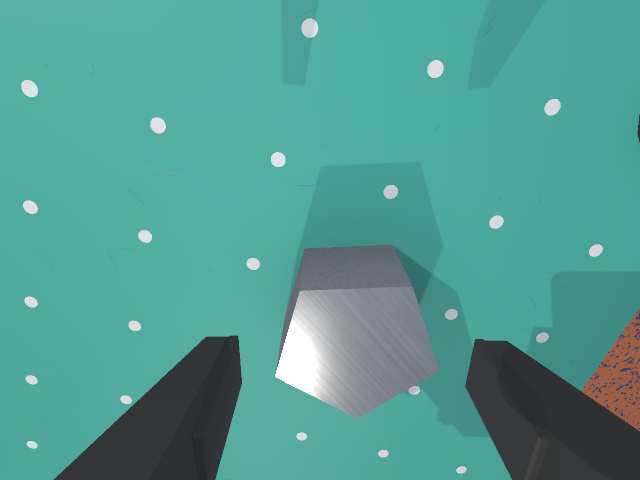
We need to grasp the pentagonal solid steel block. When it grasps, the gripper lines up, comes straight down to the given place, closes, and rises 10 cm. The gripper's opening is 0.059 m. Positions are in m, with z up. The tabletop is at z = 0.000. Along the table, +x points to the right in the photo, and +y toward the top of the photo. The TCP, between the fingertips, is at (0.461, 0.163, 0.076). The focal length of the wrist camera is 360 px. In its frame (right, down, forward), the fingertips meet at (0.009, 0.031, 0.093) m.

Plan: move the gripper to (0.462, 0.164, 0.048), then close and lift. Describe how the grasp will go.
The fingers miss it, and close on air.

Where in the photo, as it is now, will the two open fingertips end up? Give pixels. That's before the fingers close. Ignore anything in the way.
(260, 300) and (440, 303)

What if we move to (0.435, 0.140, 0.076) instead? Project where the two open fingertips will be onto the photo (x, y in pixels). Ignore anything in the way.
(153, 425) and (363, 428)

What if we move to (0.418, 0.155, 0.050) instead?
(128, 326) and (305, 328)

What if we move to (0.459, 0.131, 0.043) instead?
(260, 368) and (417, 370)

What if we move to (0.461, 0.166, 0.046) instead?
(258, 292) and (436, 294)

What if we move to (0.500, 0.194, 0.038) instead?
(376, 204) and (556, 207)

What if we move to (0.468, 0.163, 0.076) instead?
(265, 359) and (493, 362)
